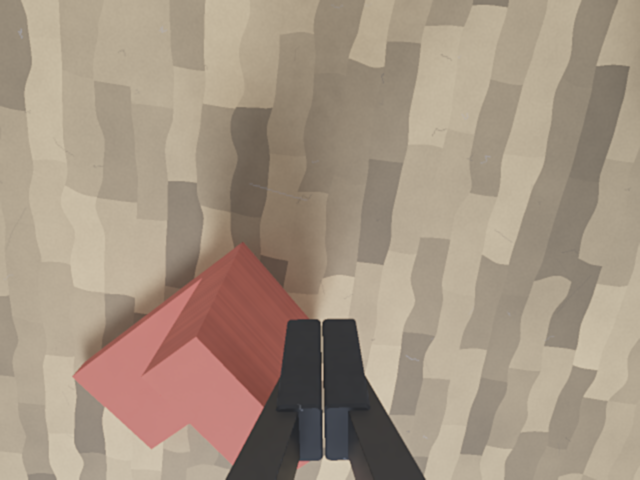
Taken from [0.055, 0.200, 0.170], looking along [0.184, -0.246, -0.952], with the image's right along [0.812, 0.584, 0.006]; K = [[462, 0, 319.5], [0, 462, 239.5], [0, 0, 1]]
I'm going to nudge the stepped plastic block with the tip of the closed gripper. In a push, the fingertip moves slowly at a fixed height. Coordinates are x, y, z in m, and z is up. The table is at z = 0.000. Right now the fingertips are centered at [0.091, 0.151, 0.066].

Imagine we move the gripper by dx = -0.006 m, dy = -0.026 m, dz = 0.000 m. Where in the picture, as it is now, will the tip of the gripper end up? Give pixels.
[244, 400]

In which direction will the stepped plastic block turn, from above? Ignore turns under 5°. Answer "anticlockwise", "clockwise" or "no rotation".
no rotation

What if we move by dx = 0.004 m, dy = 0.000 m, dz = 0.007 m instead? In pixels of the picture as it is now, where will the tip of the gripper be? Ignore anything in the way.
[336, 363]

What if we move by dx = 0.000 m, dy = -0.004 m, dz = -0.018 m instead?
[313, 319]
